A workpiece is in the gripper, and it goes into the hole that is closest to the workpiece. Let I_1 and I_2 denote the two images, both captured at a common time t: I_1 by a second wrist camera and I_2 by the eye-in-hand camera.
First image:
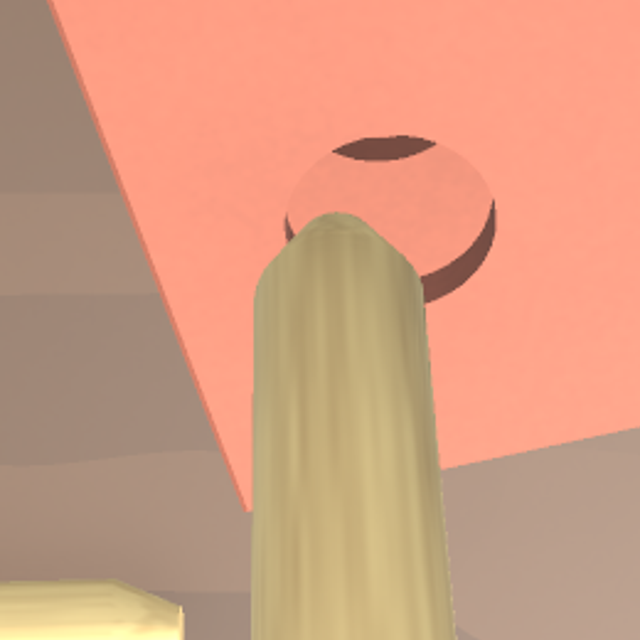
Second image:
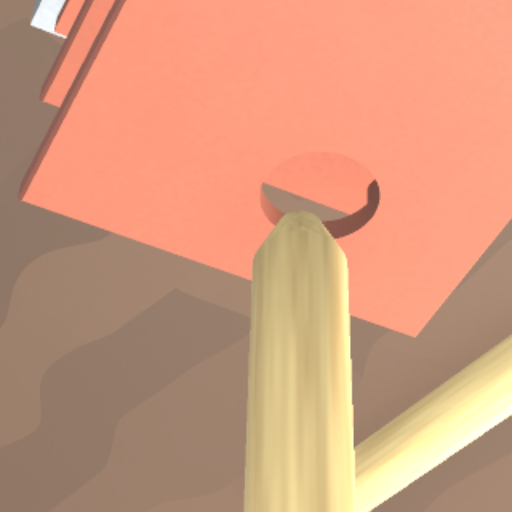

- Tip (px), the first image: (336, 244)
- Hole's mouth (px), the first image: (390, 224)
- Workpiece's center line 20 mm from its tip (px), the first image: (346, 476)
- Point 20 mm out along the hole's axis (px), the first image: (407, 451)
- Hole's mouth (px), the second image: (319, 197)
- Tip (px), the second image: (299, 226)
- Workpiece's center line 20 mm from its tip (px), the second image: (299, 380)
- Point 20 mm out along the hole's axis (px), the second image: (322, 347)
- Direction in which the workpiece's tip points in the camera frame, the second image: [0.00, -0.62, 0.78]
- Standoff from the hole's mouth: 1.7 mm
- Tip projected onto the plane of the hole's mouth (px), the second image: (299, 214)
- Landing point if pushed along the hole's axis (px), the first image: (335, 226)
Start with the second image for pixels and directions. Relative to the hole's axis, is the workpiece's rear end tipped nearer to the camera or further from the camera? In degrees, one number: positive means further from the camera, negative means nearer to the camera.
0
